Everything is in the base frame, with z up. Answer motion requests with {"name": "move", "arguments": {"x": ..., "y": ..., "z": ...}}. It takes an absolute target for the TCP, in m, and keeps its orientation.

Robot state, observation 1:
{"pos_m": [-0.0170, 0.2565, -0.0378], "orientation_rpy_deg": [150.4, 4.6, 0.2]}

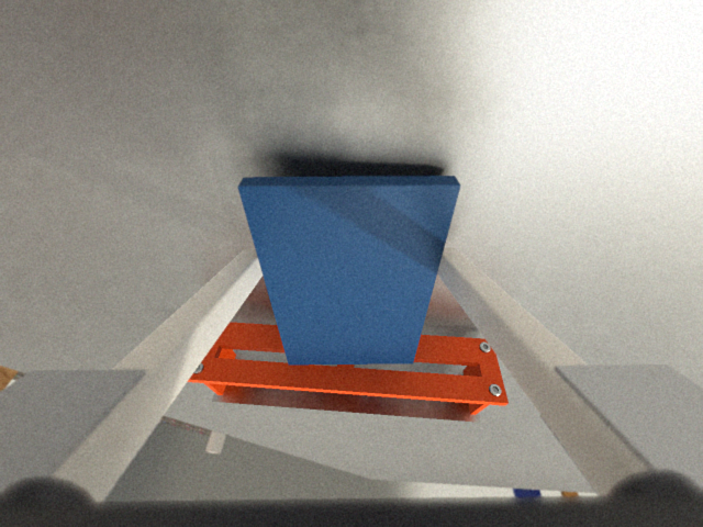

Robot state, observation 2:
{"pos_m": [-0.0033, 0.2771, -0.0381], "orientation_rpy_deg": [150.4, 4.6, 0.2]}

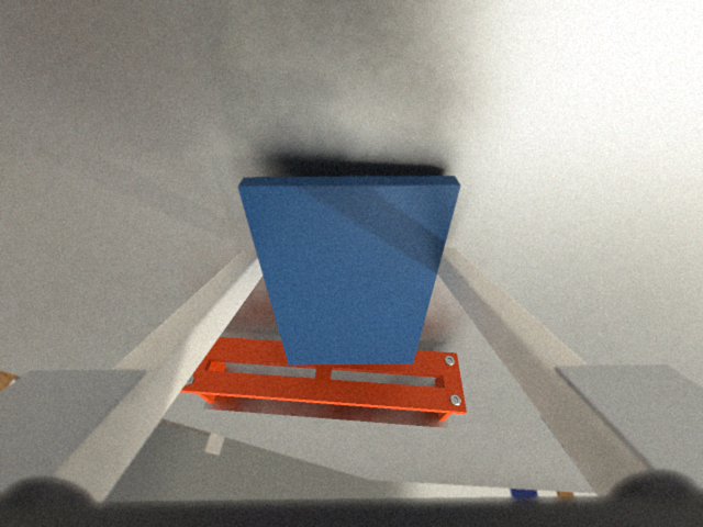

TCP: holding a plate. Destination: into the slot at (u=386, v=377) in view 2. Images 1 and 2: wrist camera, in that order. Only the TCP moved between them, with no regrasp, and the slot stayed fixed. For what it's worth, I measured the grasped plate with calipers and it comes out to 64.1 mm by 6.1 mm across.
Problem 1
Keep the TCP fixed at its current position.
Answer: {"name": "move", "arguments": {"x": -0.0033, "y": 0.2771, "z": -0.0381}}
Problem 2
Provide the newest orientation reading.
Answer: [150.4, 4.6, 0.2]
